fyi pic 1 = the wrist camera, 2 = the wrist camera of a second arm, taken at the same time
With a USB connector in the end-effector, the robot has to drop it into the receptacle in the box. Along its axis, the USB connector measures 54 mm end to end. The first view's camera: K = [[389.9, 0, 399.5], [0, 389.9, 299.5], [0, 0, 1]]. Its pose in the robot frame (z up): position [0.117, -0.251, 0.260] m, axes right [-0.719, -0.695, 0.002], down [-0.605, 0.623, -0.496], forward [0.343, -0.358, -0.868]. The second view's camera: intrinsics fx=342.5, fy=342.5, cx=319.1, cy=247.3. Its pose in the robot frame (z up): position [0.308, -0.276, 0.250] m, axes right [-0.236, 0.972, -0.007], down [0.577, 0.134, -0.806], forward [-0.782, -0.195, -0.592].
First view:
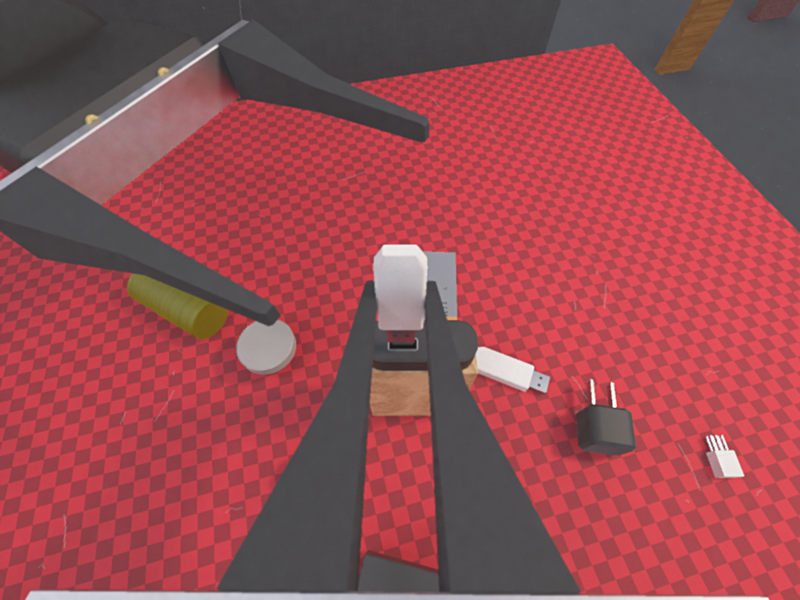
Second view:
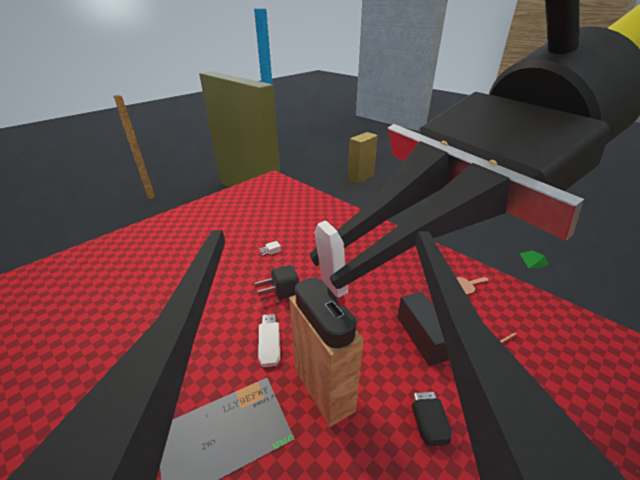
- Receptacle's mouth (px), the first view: (402, 344)
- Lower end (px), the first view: (401, 338)
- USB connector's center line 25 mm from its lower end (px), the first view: (400, 303)
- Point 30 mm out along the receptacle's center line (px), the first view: (403, 313)
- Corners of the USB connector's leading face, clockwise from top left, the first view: (387, 333), (414, 333), (414, 342), (387, 342)
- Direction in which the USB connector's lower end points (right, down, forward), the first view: [0.01, 0.61, 0.80]
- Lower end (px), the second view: (336, 299)
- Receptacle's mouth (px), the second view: (334, 309)
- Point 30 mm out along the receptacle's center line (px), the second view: (335, 271)
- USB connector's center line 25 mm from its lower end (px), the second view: (332, 269)
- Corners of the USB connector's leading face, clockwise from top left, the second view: (328, 295), (334, 292), (345, 304), (338, 308)
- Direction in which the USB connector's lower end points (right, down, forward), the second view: [0.12, 0.75, 0.65]
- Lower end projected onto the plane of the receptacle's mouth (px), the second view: (336, 309)
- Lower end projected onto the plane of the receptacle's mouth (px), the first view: (400, 345)
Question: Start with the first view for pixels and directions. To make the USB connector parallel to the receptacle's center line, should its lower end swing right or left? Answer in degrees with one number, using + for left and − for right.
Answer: +1
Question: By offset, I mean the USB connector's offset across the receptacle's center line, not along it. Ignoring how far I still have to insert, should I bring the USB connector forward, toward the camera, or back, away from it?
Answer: I should bring it back.
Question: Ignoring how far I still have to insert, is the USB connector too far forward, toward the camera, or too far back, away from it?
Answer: It's too far forward.
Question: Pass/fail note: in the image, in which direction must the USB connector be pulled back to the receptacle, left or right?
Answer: Right
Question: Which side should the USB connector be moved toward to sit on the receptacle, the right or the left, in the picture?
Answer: right
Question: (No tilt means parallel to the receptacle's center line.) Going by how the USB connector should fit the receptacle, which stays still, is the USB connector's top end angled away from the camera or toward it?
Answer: The top end is angled 8 degrees away from the camera.
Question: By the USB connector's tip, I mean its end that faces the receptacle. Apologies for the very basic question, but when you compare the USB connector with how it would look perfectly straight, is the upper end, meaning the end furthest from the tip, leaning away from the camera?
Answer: Yes
